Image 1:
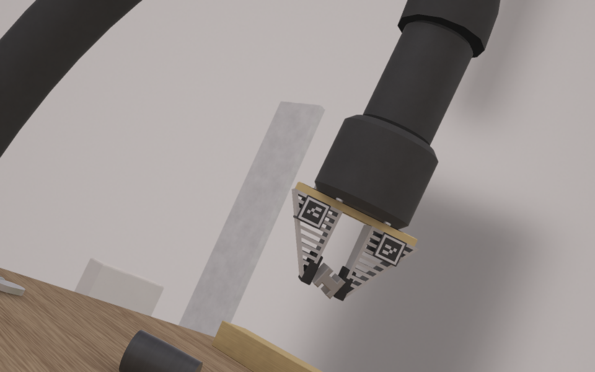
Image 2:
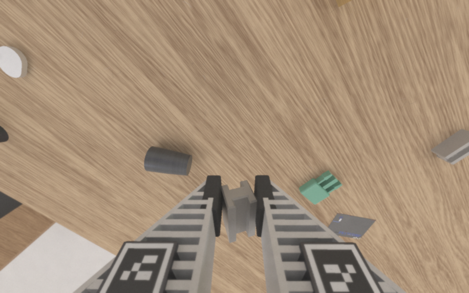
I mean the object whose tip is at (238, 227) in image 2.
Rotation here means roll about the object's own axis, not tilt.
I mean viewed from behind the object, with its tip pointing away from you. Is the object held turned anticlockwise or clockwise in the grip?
anticlockwise
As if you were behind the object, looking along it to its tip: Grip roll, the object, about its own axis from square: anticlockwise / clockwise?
anticlockwise
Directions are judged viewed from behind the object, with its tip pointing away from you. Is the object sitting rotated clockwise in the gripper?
no
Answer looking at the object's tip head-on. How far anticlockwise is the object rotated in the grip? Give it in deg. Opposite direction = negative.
-18
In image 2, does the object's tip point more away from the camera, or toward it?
away
